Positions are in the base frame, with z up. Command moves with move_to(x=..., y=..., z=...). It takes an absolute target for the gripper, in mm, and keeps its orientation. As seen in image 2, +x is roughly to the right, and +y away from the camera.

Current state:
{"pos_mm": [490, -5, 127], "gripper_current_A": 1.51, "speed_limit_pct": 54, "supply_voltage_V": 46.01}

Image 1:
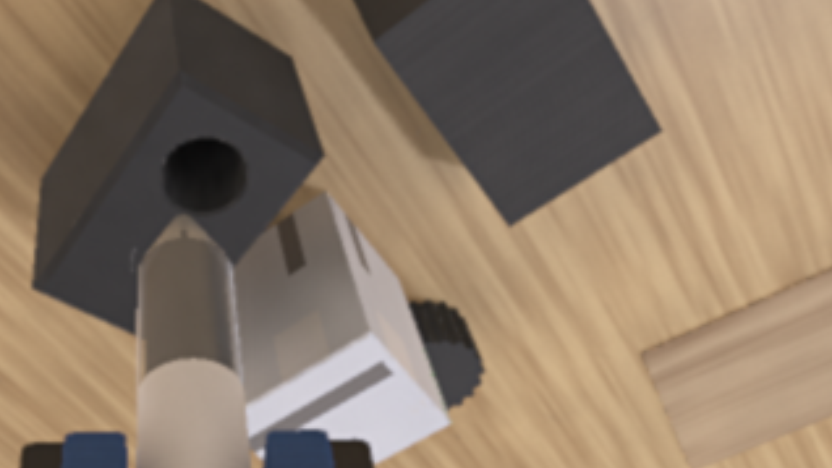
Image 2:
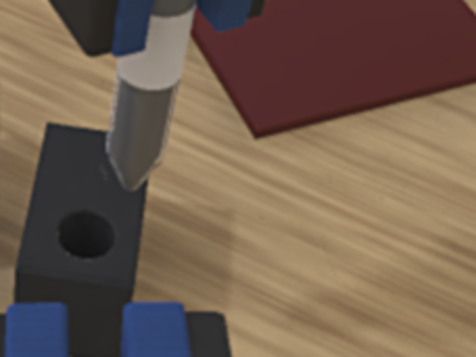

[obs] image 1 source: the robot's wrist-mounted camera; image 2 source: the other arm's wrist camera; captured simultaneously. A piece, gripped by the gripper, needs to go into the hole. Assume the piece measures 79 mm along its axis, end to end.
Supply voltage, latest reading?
46.01 V
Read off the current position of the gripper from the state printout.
[490, -5, 127]
